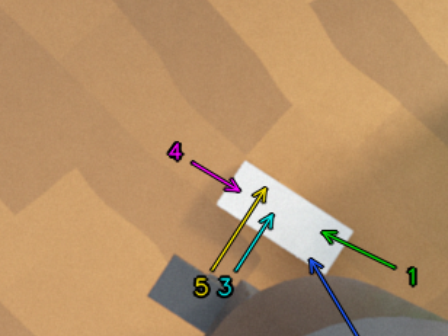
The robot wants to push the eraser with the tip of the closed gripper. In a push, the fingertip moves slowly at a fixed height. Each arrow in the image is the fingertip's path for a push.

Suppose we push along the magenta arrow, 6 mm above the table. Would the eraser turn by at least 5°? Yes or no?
No
